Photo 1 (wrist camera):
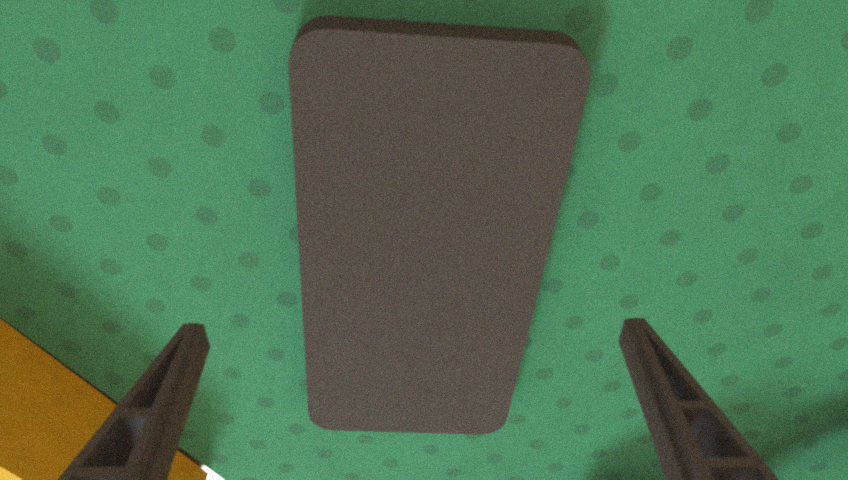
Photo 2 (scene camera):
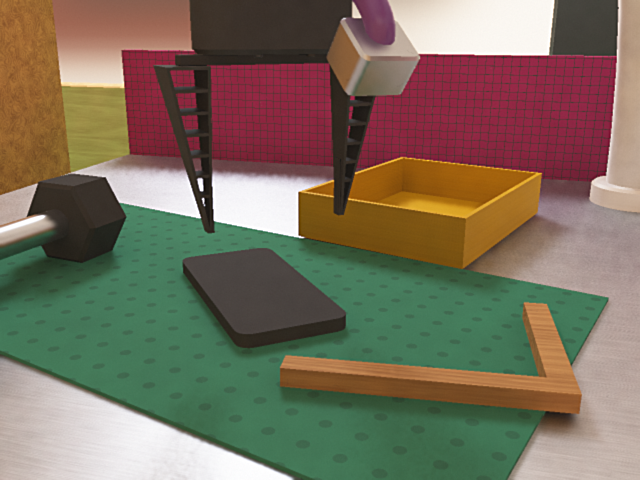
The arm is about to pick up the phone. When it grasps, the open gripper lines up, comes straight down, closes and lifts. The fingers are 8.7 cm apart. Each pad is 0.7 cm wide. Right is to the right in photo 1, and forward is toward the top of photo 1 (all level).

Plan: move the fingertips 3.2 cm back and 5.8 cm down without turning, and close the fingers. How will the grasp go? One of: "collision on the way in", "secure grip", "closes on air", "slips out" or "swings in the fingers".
secure grip

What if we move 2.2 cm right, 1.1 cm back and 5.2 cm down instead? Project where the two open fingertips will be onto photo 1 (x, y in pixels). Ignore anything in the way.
(338, 227) and (643, 224)

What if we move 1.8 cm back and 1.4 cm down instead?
(236, 346) and (592, 342)

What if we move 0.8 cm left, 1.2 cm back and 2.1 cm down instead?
(205, 307) and (558, 303)

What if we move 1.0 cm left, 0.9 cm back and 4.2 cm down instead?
(214, 244) and (537, 240)
